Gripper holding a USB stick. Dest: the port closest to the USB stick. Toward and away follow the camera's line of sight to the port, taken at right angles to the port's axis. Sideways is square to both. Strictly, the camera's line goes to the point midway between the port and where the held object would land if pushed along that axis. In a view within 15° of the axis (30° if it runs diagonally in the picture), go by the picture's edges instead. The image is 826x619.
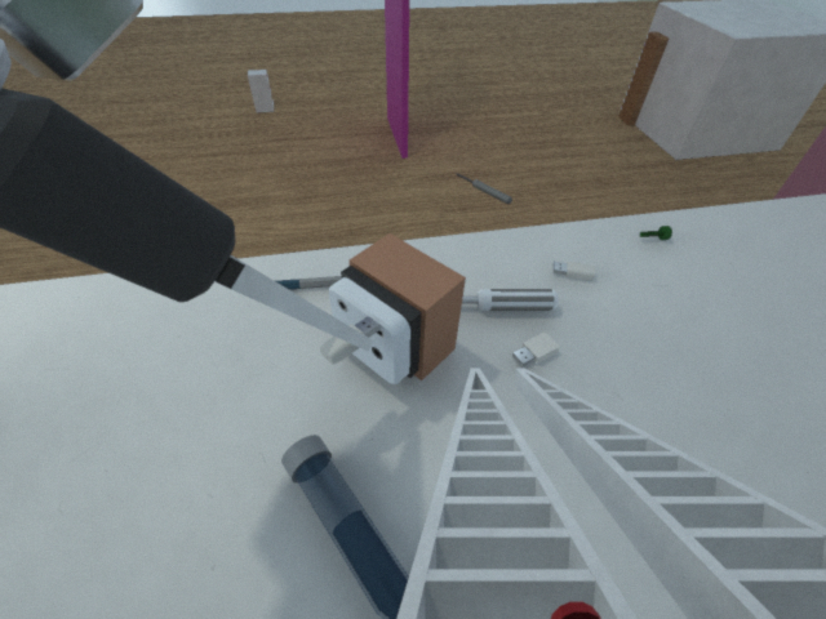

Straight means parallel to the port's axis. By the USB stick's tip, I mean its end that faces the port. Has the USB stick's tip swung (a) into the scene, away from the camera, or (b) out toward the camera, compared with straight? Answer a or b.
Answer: b

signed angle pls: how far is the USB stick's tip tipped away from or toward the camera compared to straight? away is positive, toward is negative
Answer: -6.0°

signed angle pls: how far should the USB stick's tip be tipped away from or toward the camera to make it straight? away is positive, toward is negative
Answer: +6.0°

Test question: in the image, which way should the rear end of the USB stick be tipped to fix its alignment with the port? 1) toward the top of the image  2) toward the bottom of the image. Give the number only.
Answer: 2

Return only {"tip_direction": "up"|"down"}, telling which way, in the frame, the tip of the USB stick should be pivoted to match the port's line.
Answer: {"tip_direction": "up"}

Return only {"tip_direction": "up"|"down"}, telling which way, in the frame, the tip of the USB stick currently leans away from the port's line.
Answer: {"tip_direction": "down"}

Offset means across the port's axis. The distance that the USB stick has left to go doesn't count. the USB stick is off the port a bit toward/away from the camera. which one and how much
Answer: toward, 7 mm

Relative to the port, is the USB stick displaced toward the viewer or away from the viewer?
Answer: Toward the viewer

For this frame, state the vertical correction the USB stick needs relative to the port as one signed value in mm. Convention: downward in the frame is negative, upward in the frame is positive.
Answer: -4 mm
